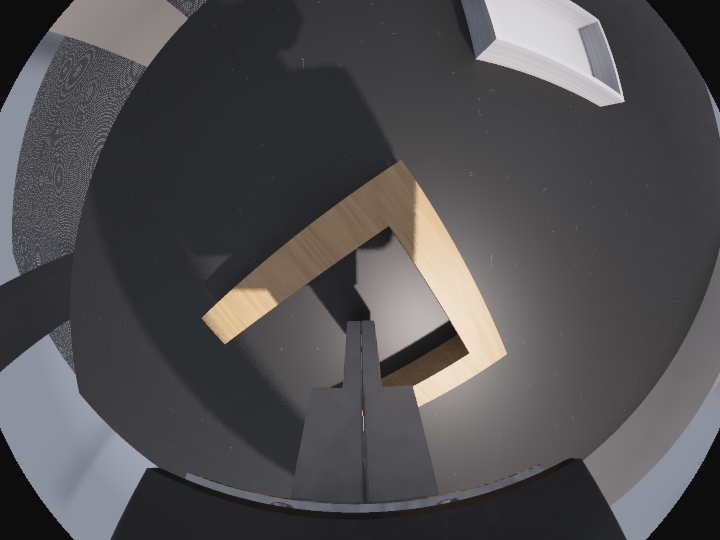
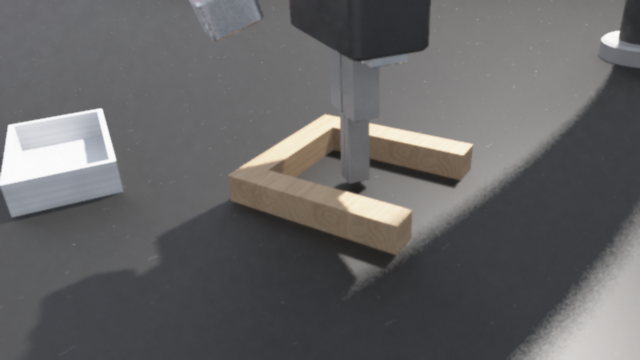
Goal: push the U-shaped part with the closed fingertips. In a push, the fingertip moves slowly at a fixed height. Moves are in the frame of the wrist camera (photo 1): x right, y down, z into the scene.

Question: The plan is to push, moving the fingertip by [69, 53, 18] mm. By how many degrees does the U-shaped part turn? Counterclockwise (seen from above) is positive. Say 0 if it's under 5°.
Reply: 10

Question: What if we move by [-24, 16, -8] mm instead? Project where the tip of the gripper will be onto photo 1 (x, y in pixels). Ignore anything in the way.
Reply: [318, 364]

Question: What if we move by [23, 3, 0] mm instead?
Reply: [400, 336]

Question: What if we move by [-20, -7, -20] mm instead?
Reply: [319, 329]
